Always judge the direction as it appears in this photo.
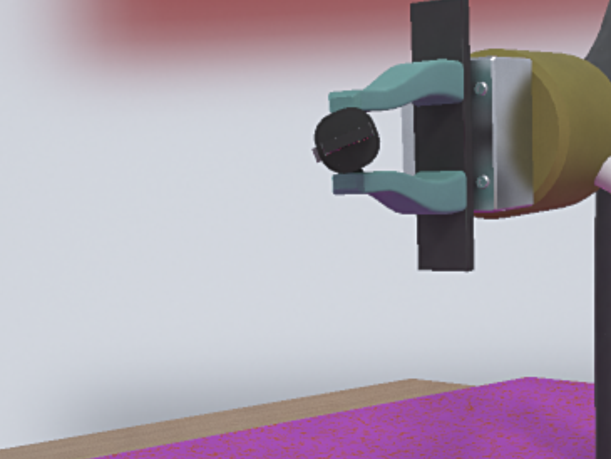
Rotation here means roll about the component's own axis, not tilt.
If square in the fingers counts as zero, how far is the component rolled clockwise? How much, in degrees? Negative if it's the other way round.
-19
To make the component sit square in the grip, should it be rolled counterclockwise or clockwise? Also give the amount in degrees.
Clockwise, 19 deg
